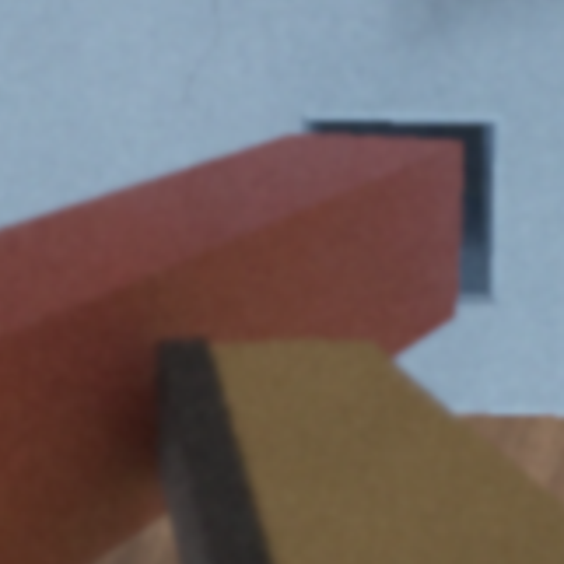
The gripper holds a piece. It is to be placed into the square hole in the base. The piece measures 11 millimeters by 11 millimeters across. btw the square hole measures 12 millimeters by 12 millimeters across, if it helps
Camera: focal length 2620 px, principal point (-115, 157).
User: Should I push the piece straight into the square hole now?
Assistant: Not yet. Tilt the piece's tail end 14° right and 9° farther from the camera, pivoting on its tip. Move the piece 1.8 mm right and 1.5 mm farther from the camera. Then guide it straight in.

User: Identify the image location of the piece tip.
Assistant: (373, 223)

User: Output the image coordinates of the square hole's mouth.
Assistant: (401, 209)

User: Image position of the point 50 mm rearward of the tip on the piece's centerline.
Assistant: (89, 359)

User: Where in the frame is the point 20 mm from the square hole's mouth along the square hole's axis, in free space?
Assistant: (400, 305)

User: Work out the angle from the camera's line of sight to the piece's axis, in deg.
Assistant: 17°

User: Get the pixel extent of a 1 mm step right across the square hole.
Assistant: 15.4

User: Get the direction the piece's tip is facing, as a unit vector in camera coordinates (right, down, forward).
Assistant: [0.43, -0.10, 0.90]

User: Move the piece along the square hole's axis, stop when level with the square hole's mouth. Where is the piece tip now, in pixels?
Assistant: (374, 186)

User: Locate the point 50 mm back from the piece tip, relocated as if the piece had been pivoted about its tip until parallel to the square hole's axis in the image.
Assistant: (359, 544)
